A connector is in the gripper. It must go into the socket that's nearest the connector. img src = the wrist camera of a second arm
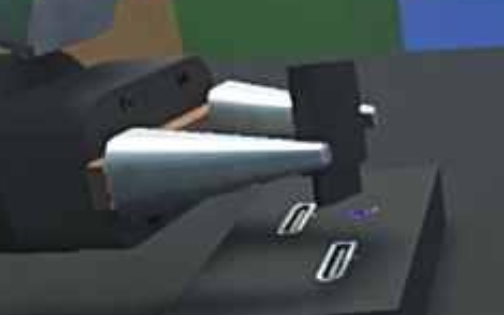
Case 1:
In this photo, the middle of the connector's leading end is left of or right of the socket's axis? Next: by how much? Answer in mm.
3.6 mm right
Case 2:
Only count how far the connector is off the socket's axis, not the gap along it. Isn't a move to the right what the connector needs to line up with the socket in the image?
No
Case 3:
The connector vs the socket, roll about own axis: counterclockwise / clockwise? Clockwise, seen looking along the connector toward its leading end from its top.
Clockwise
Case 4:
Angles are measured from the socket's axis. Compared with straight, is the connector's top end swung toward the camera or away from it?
The top end is swung away from the camera.
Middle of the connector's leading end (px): (340, 199)
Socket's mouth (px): (336, 259)
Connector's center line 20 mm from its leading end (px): (330, 129)
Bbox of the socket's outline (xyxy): [320, 243, 351, 278]
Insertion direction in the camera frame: [0.13, 0.90, 0.42]
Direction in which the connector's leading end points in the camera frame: [0.12, 0.96, 0.27]
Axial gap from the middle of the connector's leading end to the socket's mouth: 17.8 mm
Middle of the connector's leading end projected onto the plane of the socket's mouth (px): (348, 257)
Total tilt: 9°
